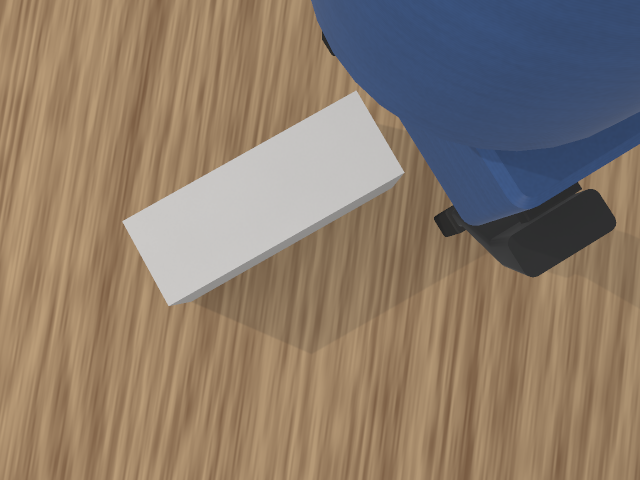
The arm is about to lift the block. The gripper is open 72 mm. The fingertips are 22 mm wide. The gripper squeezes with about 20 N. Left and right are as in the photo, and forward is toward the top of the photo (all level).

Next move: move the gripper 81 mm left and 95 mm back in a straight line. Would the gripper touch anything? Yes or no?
Yes
